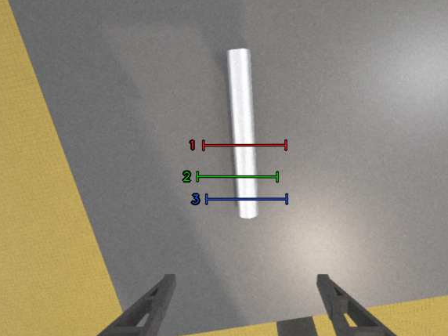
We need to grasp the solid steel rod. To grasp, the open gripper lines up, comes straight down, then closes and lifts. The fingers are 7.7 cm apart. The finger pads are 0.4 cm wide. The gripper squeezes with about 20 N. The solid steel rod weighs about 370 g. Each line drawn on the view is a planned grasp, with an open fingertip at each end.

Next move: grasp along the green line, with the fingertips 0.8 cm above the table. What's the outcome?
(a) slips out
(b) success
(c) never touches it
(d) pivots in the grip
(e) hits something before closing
b
